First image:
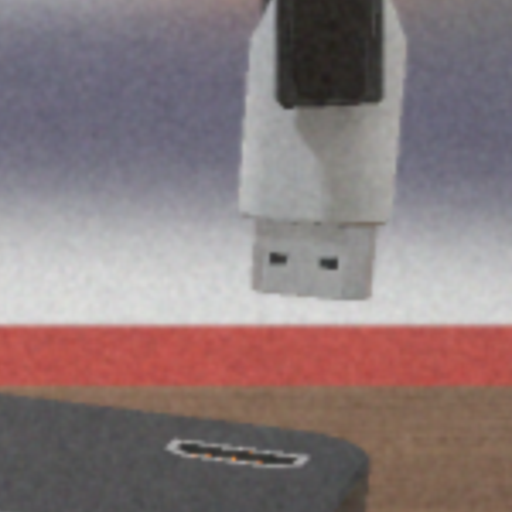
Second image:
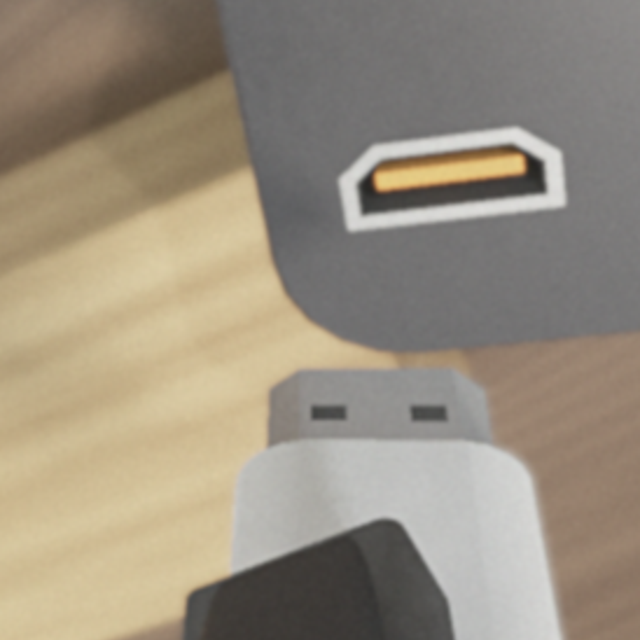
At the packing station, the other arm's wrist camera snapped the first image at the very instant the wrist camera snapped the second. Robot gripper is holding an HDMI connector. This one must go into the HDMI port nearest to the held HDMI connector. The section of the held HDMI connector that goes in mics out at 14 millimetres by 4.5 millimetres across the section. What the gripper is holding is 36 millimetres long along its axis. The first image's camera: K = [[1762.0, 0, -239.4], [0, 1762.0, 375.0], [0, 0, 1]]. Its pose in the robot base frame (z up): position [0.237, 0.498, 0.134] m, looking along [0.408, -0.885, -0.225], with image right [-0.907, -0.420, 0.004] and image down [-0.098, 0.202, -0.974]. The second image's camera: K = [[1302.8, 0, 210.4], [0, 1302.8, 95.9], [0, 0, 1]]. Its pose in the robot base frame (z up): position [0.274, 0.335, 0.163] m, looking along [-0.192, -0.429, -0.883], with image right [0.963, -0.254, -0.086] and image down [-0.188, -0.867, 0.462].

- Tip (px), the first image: [307, 295]
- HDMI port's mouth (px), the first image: [234, 454]
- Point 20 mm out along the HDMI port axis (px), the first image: [244, 296]
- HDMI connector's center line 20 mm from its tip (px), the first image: [320, 128]
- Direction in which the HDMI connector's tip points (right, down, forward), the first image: [-0.03, 0.99, 0.17]
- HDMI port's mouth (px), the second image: [449, 178]
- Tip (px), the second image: [375, 390]
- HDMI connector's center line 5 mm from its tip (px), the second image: [378, 448]
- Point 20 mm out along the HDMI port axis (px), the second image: [473, 340]
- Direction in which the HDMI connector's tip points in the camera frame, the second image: [0.07, -0.52, 0.85]
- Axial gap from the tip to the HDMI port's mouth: 20 mm
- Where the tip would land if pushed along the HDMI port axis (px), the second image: [368, 221]
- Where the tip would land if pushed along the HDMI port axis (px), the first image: [294, 456]
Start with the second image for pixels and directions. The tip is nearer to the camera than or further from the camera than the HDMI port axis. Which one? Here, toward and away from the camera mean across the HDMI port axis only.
Further
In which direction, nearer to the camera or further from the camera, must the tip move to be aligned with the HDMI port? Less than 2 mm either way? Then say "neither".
Nearer
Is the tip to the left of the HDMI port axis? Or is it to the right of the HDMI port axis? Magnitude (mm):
Left, 7 mm
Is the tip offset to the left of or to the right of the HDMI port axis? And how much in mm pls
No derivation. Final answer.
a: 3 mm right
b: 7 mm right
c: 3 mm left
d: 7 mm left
d
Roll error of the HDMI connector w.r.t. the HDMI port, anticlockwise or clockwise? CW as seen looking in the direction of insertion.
Clockwise
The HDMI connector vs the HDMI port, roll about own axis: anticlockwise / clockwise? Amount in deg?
Clockwise, 8°
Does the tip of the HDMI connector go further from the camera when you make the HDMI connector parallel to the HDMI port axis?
Yes
